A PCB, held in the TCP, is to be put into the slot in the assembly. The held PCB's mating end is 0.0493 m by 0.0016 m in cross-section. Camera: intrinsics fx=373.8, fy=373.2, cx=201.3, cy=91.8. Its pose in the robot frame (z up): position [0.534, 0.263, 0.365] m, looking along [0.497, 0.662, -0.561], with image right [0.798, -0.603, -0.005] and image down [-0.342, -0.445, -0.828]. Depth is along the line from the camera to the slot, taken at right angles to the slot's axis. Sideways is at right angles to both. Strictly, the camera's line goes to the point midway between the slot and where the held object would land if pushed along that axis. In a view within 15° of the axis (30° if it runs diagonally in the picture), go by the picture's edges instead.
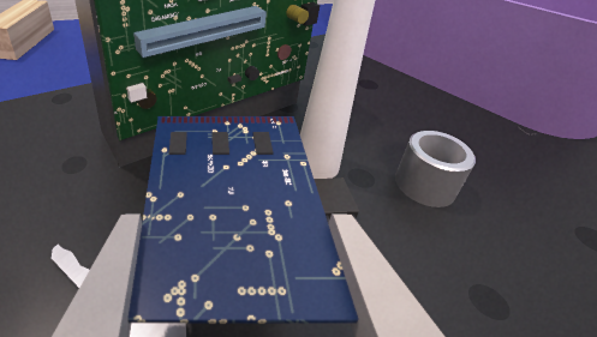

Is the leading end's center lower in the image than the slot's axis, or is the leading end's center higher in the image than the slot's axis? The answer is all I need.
Lower

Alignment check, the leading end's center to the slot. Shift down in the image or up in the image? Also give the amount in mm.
Up, 19.2 mm

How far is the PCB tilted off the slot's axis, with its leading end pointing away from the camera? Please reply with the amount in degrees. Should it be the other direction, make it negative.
19

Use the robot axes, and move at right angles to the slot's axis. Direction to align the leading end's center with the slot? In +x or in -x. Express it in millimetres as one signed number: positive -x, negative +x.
-6.4

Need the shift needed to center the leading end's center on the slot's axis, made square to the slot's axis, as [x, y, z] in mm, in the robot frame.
[6.4, -1.0, 22.1]

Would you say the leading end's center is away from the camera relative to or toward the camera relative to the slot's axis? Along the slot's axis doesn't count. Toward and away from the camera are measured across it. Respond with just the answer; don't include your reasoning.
Away

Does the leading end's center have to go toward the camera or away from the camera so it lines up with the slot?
Toward

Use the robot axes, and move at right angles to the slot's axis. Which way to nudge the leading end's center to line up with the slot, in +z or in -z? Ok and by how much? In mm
+z, 22.1 mm

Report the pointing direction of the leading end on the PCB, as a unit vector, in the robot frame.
[0.60, 0.80, 0.02]

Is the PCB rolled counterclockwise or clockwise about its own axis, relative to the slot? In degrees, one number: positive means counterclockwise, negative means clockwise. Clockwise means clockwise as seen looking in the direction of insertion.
0

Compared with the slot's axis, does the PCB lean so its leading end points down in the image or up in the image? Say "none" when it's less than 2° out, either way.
Up

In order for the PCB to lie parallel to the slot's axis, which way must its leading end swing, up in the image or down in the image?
Down
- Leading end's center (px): (225, 117)
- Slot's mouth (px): (208, 33)
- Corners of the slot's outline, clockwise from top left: (147, 44), (261, 17), (260, 23), (147, 50)
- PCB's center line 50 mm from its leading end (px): (236, 241)
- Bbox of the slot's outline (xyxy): [147, 17, 261, 50]
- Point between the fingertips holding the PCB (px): (235, 223)
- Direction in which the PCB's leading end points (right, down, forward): [0.00, -0.58, 0.82]
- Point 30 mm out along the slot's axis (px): (252, 67)
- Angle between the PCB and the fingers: 0°
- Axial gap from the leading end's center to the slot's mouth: 24.9 mm
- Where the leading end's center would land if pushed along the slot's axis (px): (194, 85)
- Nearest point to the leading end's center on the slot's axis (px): (244, 60)
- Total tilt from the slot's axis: 29°
